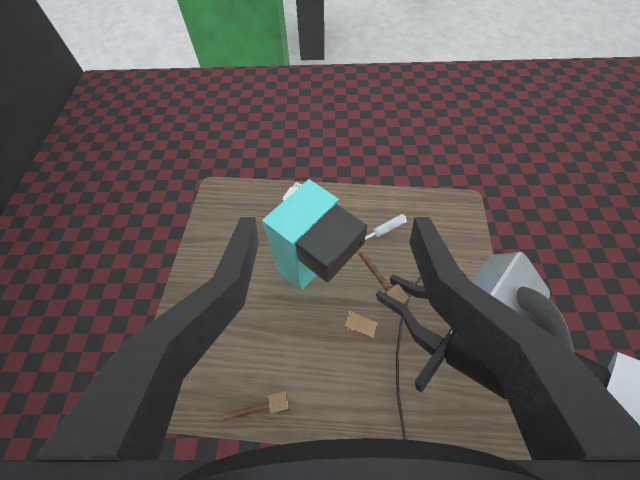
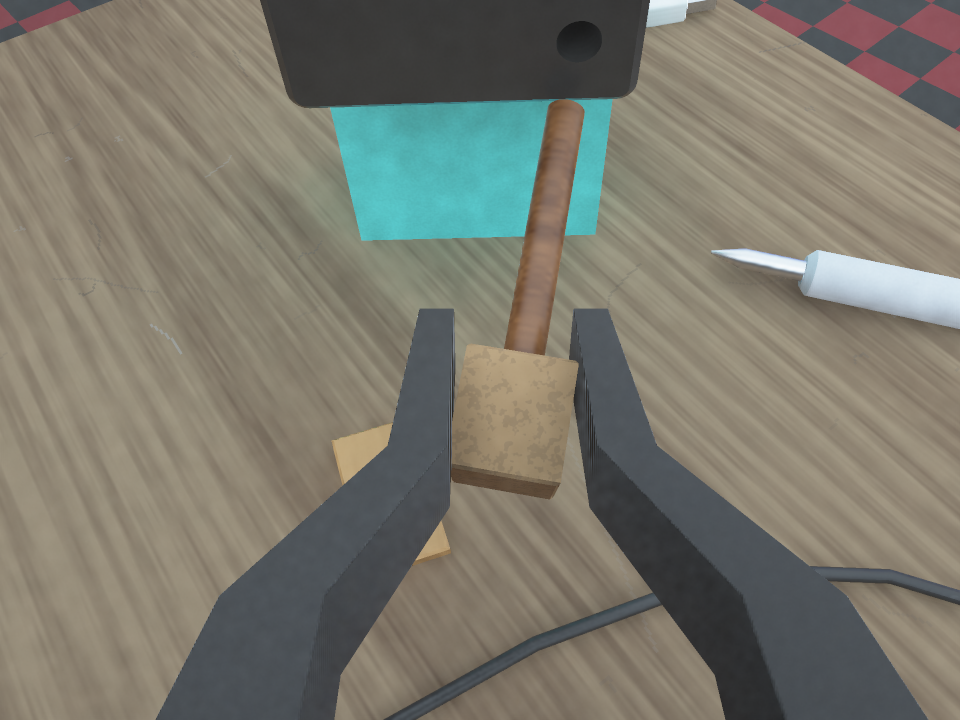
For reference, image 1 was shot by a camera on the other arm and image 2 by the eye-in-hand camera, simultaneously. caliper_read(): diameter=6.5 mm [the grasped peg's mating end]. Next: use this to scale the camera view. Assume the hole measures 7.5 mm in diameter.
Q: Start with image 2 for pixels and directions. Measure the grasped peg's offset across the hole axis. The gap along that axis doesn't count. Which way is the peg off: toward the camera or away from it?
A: Away from the camera, 10.3 mm.

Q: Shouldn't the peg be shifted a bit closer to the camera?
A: Yes

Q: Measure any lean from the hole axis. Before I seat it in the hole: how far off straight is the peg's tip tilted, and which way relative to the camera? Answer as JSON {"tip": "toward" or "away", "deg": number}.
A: {"tip": "toward", "deg": 15}

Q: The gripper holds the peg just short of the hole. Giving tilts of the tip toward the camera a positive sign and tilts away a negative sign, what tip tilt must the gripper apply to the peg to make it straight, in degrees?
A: -15°

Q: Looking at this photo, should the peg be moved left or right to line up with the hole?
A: It should be moved right.

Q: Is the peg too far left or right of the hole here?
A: left

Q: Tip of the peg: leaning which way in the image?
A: Right

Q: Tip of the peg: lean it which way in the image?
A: Left

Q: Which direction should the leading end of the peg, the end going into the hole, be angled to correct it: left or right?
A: left
